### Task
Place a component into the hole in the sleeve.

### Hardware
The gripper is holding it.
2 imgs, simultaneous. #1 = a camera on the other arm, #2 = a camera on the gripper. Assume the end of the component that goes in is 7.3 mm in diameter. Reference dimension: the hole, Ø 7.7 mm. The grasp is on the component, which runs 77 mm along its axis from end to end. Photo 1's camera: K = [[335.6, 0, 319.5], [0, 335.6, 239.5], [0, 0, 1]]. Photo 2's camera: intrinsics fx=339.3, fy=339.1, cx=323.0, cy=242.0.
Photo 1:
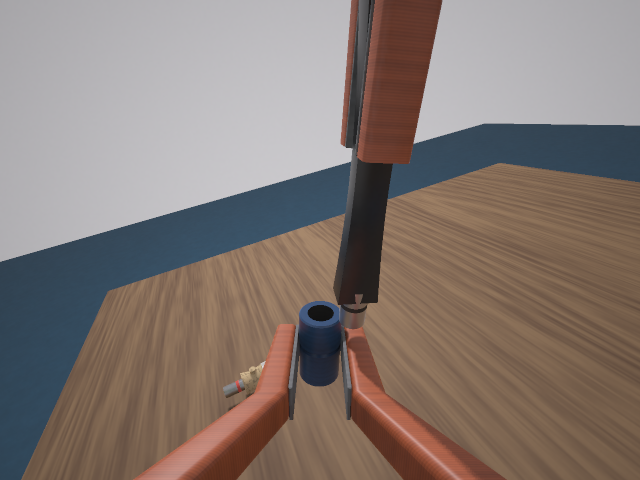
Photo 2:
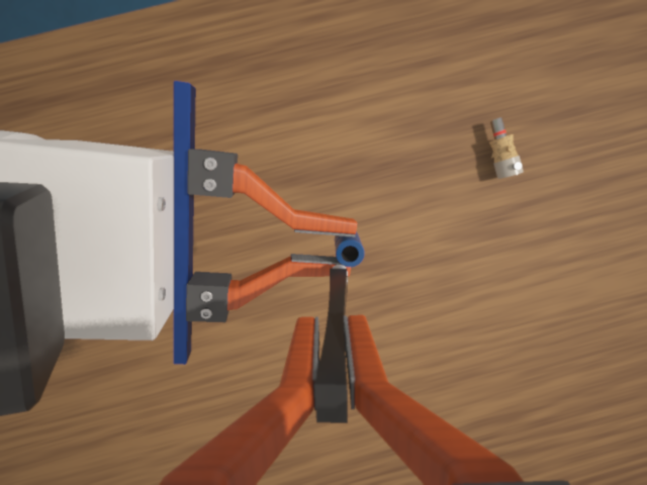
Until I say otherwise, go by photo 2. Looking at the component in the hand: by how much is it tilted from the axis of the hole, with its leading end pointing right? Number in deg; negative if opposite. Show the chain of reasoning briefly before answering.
Leading end at (339, 271)
50 mm back along its center line: (335, 336)
If it were straight, that would be at (346, 333)
The difference has a component of 11.3 px left
At about 3.36 px/mm, that's 11.3 / 3.36 = 3.4 mm
Its tail end leans asin(3.4 / 50) = 4° that way, so its leading end points right
Answer: 4
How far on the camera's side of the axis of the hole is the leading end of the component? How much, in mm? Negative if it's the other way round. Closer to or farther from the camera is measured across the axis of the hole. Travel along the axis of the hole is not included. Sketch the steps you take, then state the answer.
Photo 2: leading end at (339, 271), hole at (350, 254)
Photo 1: leading end at (351, 320), hole at (320, 312)
Let g be the gap along the axis, d the offset away from photo 2's camera, and s the offset to the right in photo 2
s ≈ -6.0 mm
In photo 2 it looks 6.6 mm out along the axis: 0.32 g + 0.95 d + 0.06 s = 6.6
In photo 1 it looks -1.8 mm out along the axis: 0.79 g + 0.19 d + 0.58 s = -1.8
Solving: g = 0.4 mm, d = 7.2 mm
Answer: -7.2
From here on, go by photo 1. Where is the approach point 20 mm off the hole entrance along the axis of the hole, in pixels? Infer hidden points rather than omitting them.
(322, 251)
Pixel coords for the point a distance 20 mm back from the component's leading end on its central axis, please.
(359, 259)
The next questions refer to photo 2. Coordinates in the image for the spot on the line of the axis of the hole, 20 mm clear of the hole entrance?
(354, 270)
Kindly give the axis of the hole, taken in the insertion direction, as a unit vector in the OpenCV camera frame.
[0.00, -0.28, 0.96]
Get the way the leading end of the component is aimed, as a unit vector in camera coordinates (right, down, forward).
[0.07, -0.30, 0.95]
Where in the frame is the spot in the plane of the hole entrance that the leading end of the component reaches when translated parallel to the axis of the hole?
(339, 271)
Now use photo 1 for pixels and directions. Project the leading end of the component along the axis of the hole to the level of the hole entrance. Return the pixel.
(351, 321)
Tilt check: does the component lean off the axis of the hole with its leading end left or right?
left
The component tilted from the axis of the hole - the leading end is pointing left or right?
left
